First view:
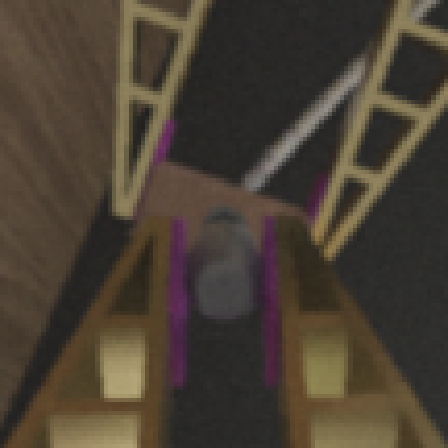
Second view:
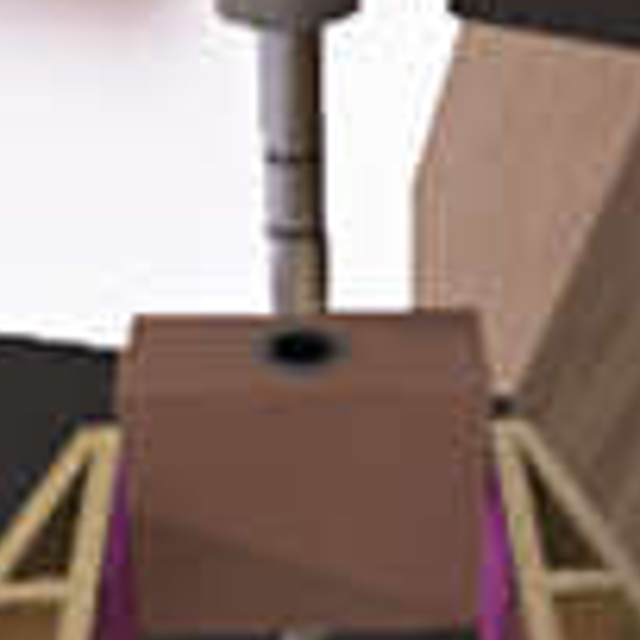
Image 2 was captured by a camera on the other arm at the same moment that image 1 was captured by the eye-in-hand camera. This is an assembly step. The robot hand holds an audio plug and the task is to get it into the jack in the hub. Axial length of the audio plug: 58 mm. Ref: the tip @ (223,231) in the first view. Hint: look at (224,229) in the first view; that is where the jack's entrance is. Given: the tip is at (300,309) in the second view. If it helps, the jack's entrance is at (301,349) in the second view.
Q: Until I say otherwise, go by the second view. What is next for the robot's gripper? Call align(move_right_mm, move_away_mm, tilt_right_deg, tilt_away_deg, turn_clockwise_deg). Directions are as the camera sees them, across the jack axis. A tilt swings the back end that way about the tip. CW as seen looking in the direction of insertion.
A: align(0.0, 0.0, 1, -2, 0)
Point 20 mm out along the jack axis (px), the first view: (223,241)
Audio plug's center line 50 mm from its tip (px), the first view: (223,278)
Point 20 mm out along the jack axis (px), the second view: (297,165)
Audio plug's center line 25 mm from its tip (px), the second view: (290,63)
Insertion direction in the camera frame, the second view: [-0.01, 0.80, 0.59]
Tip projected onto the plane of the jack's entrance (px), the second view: (301,349)
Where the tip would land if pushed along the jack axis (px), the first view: (223,229)
